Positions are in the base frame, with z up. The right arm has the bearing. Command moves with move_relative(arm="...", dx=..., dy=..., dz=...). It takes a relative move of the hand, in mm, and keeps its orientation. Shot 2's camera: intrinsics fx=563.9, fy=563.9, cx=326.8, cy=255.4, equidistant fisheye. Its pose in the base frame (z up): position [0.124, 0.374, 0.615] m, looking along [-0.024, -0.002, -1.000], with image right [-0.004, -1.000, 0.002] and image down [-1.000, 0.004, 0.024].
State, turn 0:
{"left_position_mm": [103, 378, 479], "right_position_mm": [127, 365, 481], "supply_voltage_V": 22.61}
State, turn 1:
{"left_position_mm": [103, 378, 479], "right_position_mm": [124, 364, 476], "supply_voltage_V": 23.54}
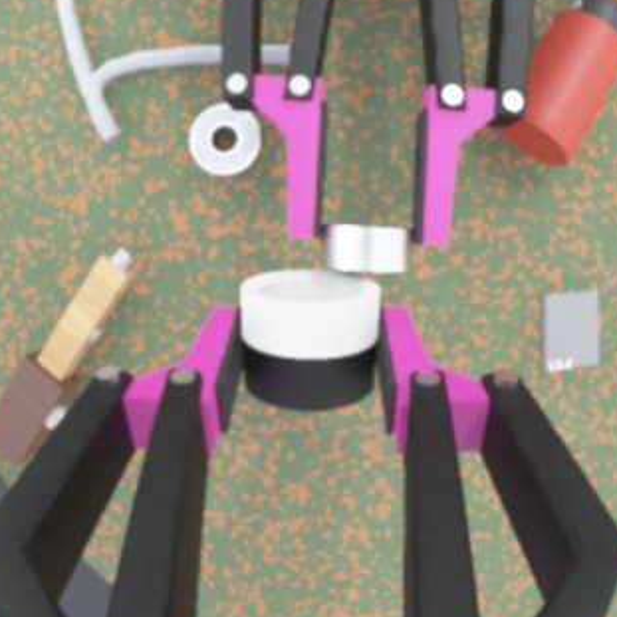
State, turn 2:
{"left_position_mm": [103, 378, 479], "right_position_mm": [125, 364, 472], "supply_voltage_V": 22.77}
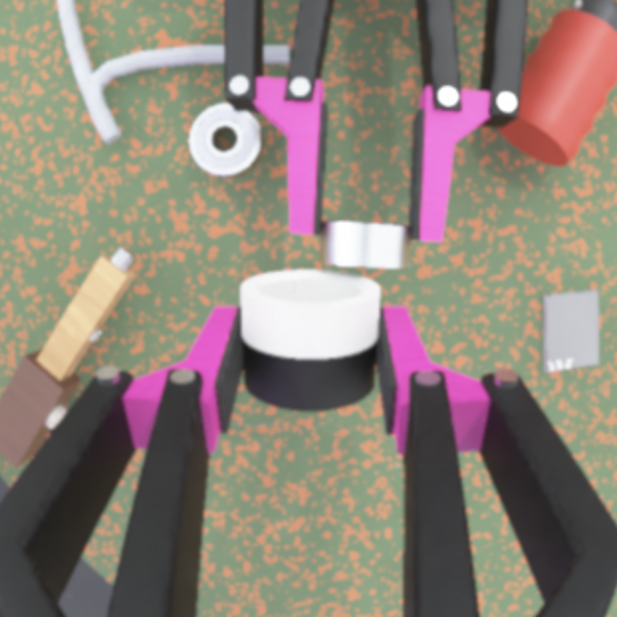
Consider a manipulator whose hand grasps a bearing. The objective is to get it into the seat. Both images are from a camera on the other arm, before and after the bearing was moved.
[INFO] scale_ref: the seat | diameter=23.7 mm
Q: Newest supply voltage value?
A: 22.77 V

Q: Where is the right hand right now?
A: [125, 364, 472]
